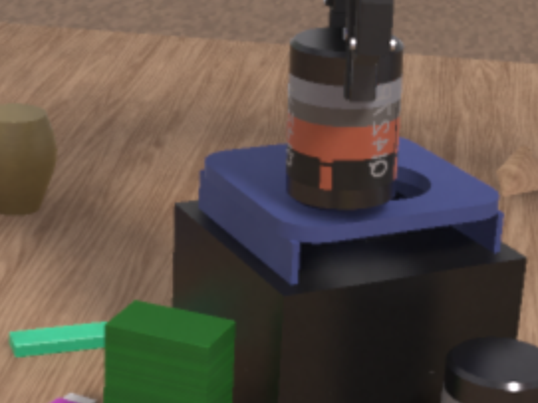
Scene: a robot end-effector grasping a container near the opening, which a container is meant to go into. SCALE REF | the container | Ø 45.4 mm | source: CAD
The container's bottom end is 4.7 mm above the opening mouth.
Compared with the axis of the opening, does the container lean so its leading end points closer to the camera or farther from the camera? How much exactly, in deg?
closer, 0.2°
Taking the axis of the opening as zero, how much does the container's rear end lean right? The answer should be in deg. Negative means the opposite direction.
-1.5
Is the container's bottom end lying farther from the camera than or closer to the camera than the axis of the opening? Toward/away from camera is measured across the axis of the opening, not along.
closer
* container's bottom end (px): (340, 194)
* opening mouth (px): (375, 180)
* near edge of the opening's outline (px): (374, 200)
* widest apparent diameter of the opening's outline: 112 px
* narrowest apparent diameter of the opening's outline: 37 px
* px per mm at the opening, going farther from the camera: 0.8
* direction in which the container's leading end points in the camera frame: [-0.02, 0.92, 0.39]
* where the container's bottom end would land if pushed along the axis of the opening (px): (339, 205)
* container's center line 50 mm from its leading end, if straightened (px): (348, 77)
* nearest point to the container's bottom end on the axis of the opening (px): (375, 170)
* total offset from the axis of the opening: 36.5 mm
